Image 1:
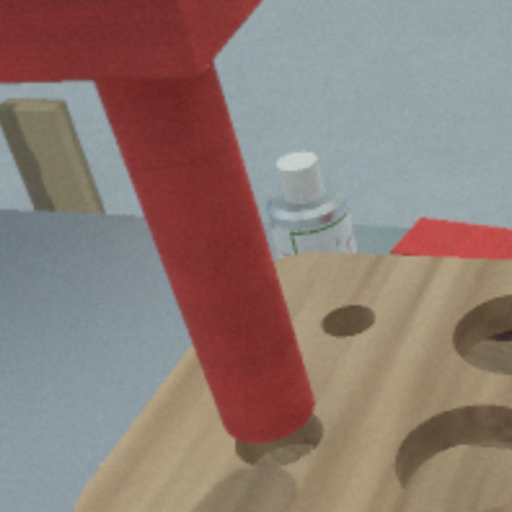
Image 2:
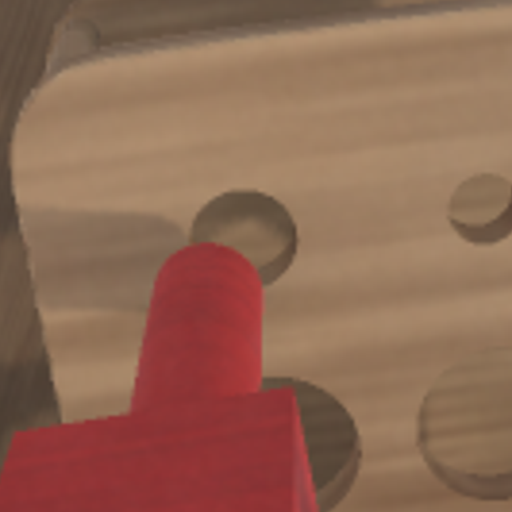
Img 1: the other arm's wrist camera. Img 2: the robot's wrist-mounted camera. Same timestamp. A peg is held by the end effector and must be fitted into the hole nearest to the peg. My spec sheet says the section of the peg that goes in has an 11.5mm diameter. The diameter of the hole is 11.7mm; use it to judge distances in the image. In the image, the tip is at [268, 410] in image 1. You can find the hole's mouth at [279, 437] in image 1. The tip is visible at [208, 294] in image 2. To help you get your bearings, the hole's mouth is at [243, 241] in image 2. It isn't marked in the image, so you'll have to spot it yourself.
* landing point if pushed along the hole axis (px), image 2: [208, 266]
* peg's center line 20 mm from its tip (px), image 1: [223, 276]
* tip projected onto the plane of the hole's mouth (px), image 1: [283, 460]
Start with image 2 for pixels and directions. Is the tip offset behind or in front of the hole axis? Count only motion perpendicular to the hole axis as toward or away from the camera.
behind
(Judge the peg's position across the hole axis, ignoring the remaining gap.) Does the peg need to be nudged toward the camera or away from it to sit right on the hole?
Toward it
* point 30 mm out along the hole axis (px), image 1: [220, 237]
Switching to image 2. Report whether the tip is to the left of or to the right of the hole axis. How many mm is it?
left, 4 mm
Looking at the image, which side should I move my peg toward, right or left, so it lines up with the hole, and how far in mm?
Right, 4 mm
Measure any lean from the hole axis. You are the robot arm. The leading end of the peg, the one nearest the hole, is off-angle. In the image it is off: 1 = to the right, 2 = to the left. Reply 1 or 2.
1
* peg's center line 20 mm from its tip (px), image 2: [199, 375]
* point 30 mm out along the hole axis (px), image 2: [250, 354]
